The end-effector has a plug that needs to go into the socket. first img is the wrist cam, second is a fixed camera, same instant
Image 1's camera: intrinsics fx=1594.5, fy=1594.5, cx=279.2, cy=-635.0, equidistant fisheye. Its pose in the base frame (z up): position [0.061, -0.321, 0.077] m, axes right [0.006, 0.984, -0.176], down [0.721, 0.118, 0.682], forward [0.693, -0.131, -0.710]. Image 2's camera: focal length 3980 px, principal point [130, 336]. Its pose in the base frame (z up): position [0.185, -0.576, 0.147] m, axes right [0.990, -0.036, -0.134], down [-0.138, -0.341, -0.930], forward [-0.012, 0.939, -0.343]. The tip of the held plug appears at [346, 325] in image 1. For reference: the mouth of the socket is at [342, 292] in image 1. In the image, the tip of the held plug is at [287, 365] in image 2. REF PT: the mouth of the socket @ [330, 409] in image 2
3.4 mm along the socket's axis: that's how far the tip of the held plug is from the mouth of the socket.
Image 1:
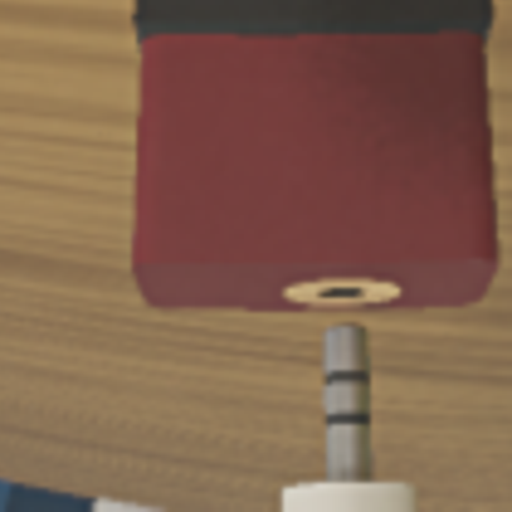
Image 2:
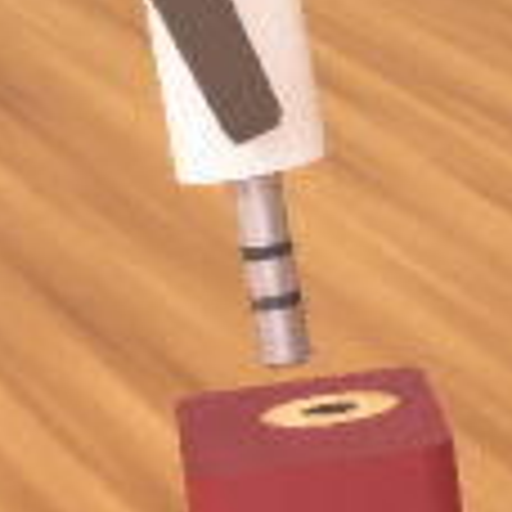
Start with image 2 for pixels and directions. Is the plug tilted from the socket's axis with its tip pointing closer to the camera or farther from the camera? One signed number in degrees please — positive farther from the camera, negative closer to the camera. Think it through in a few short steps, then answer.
If it were straight, the plug would be seen about 79° from end-on
It's seen about 79° from end-on
Its back end leans 79 - 79 = 0°
=> 0
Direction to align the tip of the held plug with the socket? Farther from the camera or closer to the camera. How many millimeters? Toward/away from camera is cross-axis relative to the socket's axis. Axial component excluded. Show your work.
Image 2: tip at [287, 365], socket at [330, 409]
Image 1: tip at [346, 325], socket at [342, 292]
Let g be the gap along the axis, d the offset away from image 2's camera, and s the offset to the right in image 2
s ≈ -2.5 mm
In image 2 it looks 3.4 mm out along the axis: 0.98 g + 0.2 d = 3.4
In image 1 it looks 0.3 mm across the axis (right is positive): 1.0 d - 0.06 s = 0.3
Solving: g = 3.4 mm, d = 0.2 mm
=> 0.2 mm closer
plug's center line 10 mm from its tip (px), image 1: [348, 443]
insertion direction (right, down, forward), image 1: [0.00, -0.69, 0.72]
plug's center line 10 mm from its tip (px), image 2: [262, 223]
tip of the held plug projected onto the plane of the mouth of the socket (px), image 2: [294, 413]
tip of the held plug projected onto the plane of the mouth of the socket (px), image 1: [345, 286]
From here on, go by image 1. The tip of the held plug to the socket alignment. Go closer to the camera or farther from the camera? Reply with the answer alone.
farther
